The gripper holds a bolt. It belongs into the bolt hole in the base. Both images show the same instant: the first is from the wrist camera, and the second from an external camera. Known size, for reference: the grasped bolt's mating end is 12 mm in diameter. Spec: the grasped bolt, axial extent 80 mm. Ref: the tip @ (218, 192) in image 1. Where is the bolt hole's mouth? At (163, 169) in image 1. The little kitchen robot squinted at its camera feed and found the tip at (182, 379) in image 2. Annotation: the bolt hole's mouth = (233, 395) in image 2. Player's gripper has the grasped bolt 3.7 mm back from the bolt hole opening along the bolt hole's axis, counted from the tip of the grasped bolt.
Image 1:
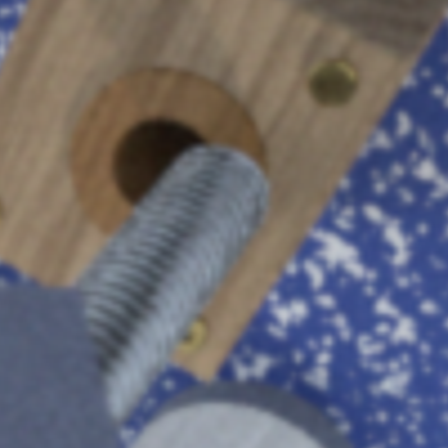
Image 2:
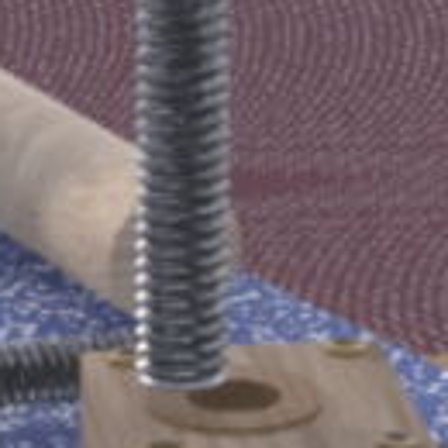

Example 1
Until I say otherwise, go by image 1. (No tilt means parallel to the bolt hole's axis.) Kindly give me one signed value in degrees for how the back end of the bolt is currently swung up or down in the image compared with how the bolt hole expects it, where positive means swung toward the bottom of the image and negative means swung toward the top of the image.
+2.2°
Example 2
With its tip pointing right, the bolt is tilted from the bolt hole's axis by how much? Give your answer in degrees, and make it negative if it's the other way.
0.2
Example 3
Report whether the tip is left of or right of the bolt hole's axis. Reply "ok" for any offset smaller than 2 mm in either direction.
Right
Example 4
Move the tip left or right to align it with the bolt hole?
Left
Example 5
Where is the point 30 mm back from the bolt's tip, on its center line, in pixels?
(125, 314)
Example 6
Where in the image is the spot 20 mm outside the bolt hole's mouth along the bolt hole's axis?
(102, 236)
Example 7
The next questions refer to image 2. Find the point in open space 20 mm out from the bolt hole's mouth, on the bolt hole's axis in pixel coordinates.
(236, 249)
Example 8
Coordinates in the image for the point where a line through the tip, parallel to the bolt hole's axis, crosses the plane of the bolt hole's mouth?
(182, 405)
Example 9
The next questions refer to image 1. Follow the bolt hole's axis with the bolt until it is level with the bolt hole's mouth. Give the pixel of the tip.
(228, 180)
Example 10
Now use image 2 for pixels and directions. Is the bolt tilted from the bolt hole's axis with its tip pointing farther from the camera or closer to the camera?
Closer
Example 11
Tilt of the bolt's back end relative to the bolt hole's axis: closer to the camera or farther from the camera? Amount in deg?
Farther, 2.0°
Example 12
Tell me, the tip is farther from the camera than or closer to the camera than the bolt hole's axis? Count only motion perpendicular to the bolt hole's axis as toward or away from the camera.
Closer
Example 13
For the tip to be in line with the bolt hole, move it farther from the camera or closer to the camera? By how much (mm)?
Farther, 3.8 mm
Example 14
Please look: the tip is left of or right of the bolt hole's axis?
Left
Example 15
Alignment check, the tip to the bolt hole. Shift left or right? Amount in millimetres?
Right, 6.5 mm
